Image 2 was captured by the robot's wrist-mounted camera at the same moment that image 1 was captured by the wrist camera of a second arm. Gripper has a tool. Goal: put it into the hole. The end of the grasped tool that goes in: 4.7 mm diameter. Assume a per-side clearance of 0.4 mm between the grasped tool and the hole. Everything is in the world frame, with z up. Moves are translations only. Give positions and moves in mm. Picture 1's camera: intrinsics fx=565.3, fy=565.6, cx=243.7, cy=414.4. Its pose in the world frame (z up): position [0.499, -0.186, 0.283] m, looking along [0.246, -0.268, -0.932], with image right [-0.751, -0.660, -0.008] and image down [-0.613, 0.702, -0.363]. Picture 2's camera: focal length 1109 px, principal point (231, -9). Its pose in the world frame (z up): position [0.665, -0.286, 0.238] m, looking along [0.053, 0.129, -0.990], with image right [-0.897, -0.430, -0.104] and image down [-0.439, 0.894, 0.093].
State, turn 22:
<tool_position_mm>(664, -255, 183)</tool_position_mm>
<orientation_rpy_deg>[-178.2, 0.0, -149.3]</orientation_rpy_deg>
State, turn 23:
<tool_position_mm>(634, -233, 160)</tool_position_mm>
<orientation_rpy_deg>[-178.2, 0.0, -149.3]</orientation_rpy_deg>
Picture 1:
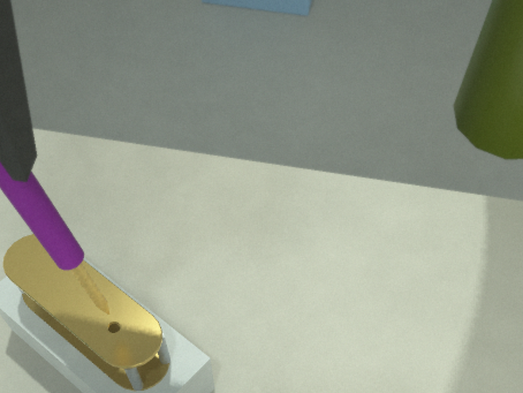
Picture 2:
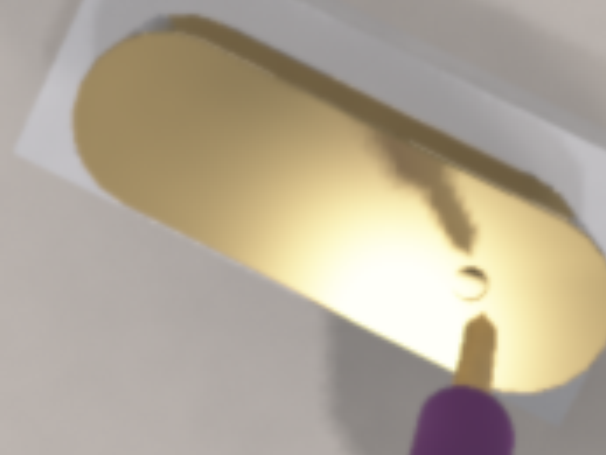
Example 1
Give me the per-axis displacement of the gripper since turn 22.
(-30, 22, -23)
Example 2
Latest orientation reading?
[-178.2, 0.0, -149.3]
